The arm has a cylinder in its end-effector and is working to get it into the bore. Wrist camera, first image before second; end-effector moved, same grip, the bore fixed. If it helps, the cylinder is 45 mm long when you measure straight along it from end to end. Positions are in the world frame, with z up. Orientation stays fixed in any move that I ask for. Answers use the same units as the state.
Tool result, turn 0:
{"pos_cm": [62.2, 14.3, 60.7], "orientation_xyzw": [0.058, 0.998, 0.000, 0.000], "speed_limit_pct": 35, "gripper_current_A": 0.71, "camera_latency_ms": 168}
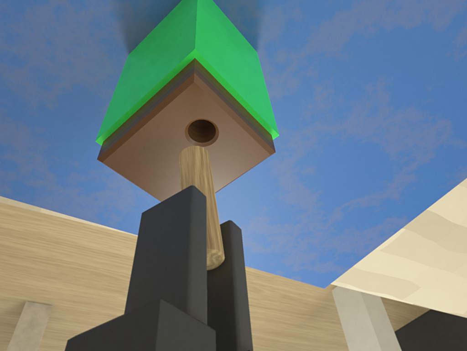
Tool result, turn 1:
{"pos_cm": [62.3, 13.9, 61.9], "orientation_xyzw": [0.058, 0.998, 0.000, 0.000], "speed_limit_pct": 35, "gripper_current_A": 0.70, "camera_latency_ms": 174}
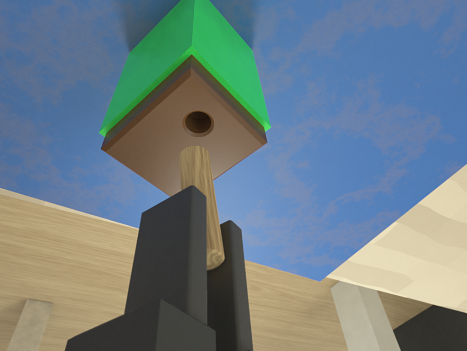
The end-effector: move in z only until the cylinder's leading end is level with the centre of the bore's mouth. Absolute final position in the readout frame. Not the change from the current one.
[62.3, 13.9, 58.9]

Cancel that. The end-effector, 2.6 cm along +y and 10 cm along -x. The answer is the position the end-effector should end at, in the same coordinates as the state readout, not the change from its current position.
[52.3, 16.5, 61.9]

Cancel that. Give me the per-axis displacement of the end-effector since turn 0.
[0.1, -0.4, 1.2]

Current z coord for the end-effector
61.9
